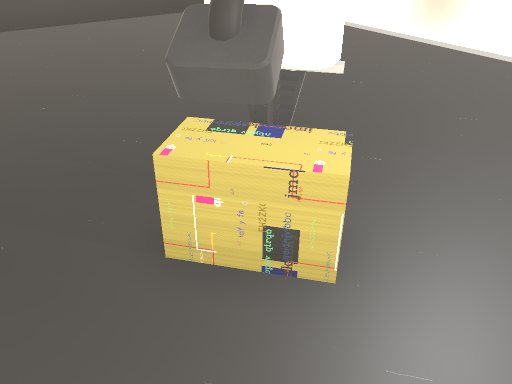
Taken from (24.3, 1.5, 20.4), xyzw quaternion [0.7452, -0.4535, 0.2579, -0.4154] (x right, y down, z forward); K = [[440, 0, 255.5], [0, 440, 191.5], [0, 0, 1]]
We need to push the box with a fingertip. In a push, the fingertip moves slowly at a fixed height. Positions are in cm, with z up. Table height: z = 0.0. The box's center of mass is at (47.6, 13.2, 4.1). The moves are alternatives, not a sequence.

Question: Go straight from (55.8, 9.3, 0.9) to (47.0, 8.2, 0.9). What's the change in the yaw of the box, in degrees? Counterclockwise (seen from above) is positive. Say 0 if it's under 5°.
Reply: -41

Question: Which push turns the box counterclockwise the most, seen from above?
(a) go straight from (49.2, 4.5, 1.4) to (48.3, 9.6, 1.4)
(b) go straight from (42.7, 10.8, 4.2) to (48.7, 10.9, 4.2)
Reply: (b)

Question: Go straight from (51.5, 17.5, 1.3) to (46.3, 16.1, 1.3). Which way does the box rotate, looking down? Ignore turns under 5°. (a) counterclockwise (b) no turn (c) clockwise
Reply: a

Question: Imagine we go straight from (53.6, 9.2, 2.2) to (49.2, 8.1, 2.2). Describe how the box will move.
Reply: It slides, and turns clockwise by about 25° (seen from above).

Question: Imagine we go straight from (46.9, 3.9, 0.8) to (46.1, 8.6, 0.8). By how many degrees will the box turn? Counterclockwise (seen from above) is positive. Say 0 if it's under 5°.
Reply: -11

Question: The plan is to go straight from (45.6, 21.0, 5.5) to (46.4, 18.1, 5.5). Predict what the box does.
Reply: It slides along with almost no turn.

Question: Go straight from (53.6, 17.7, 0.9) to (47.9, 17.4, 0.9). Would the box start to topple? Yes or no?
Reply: No

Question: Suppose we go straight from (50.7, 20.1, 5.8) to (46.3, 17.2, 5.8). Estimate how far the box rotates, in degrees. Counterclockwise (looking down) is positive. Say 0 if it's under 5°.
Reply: 27
